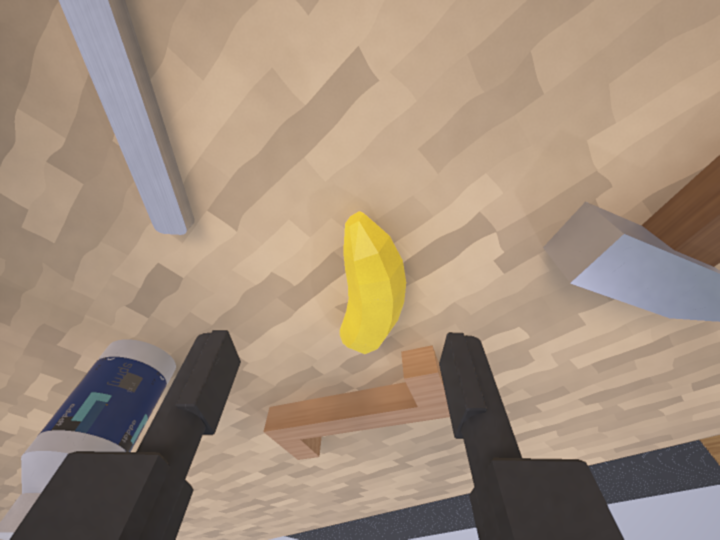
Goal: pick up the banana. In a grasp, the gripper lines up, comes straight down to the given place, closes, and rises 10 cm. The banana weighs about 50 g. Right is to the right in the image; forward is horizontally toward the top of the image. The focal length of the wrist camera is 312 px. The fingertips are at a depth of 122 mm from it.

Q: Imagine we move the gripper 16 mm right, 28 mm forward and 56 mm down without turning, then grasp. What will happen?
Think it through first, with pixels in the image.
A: Open fingertips: (292, 213) and (463, 214)
Their height above the table: 13 mm
Way in: clear.
The fingers overlap it by 1 mm from their tips.
They only catch its edge, so the first finger pushes it aside.
Answer: A finger catches its edge, and pushes it aside.

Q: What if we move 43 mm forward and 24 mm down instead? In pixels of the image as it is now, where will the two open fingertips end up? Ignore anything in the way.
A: (227, 219) and (449, 220)

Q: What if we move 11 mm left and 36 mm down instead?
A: (236, 285) and (404, 286)

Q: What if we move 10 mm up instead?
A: (227, 368) and (447, 370)

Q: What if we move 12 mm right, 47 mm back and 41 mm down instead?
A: (299, 338) and (436, 340)

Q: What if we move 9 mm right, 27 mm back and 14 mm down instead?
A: (277, 359) and (445, 360)

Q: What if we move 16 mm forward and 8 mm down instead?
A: (232, 302) and (445, 304)

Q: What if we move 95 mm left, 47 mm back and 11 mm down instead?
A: (83, 381) and (238, 383)

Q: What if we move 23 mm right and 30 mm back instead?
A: (303, 388) and (483, 390)
